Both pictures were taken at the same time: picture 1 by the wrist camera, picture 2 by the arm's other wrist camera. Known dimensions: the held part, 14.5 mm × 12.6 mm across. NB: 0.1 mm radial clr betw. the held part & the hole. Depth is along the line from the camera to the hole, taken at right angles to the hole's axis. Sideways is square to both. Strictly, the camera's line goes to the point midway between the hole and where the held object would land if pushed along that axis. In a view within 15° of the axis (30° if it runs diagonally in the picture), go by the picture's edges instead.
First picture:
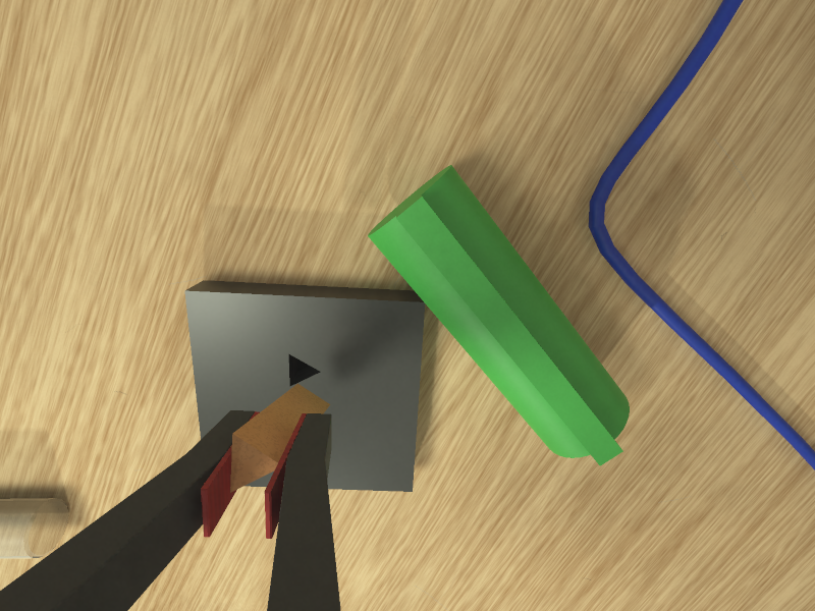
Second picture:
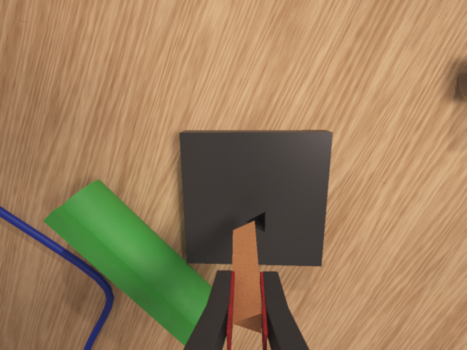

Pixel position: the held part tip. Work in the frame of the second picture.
[247, 230]
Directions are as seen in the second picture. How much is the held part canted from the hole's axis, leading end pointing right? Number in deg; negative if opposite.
-1
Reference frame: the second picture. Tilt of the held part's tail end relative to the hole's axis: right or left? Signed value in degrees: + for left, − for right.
-1
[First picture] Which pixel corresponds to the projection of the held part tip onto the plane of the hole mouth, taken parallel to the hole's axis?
[318, 378]
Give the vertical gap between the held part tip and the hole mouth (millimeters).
19 mm
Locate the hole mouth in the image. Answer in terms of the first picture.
[299, 370]
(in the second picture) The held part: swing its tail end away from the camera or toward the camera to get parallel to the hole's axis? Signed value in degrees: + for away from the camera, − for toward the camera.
-16
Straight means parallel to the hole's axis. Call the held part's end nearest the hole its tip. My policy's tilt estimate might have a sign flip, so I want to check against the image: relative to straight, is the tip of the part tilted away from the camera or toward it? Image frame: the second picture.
The tip is tilted toward the camera.
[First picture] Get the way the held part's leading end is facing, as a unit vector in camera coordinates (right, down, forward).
[0.00, -0.02, 1.00]
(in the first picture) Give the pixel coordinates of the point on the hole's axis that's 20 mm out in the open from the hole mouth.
[286, 395]
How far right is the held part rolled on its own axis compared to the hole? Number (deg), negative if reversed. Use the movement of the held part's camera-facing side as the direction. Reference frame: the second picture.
0
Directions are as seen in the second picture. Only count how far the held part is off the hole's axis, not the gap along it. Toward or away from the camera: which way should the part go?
Away from the camera
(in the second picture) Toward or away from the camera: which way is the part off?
Toward the camera
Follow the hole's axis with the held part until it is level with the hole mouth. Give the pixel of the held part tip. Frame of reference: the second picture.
[247, 217]
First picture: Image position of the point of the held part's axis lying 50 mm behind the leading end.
[258, 454]
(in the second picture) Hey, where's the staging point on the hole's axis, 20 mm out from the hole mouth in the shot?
[259, 236]
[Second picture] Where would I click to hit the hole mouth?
[258, 222]
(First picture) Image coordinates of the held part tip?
[308, 403]
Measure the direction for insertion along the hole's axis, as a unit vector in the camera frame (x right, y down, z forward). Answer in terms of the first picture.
[-0.02, -0.30, 0.95]
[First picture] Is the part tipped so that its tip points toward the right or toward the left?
Its tip points toward the right.
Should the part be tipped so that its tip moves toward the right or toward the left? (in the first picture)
Its tip should move toward the left.
